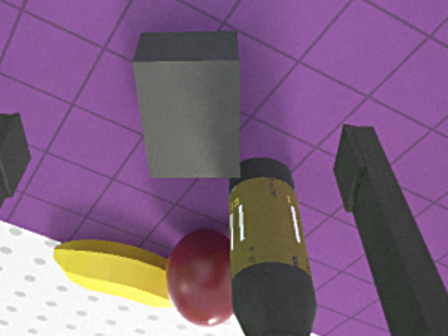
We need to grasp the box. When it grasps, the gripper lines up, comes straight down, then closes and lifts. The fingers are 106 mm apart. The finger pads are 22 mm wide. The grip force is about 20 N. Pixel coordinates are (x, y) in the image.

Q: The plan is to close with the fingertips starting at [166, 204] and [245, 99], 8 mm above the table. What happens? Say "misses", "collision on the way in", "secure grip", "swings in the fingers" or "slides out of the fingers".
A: collision on the way in
